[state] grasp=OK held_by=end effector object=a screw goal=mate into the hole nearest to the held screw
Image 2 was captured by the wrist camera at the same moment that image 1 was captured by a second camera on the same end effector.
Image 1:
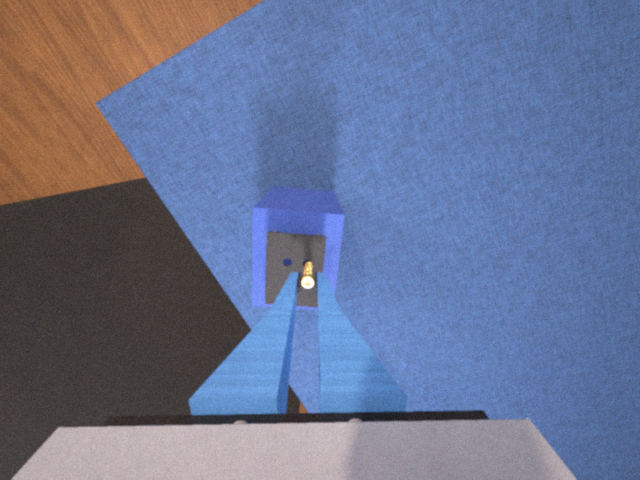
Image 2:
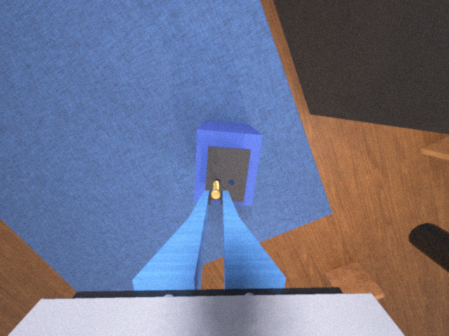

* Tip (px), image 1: (308, 265)
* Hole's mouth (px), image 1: (307, 263)
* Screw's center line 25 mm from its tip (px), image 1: (307, 279)
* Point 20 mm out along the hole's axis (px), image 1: (306, 275)
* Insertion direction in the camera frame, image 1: [-0.02, -0.33, 0.94]
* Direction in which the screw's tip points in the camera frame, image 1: [-0.02, -0.33, 0.94]
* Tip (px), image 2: (216, 183)
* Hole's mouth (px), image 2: (217, 181)
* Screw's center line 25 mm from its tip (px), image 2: (215, 193)
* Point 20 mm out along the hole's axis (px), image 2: (217, 189)
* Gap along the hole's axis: 3.2 mm
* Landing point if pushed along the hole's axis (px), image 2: (216, 181)
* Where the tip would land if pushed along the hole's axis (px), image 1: (308, 263)

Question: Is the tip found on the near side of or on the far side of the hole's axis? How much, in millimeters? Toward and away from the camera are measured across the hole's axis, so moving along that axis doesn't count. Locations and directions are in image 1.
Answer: Near side, 0.5 mm

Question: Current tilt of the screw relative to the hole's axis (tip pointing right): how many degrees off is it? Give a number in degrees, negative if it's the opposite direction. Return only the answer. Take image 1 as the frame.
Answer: 0.0
